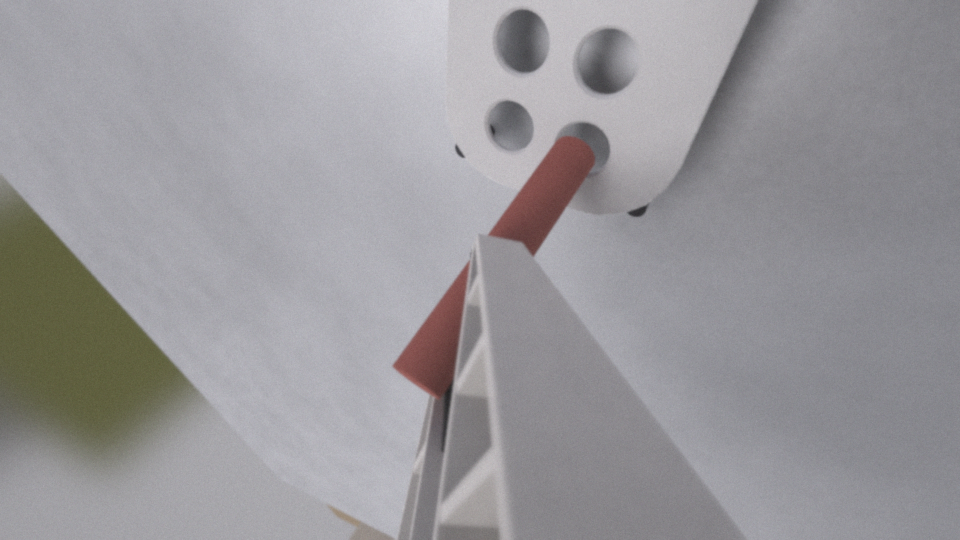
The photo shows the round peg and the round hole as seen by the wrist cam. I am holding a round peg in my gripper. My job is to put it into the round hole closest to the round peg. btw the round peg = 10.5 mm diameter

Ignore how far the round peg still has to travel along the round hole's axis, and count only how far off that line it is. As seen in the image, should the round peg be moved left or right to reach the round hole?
Right

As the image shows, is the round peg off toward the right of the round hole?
No

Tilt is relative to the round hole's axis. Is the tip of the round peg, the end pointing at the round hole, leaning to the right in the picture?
Yes

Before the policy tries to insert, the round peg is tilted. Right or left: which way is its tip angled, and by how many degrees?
Right, 7 degrees

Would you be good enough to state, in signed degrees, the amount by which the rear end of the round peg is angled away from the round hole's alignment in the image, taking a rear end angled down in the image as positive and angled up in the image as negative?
+21°
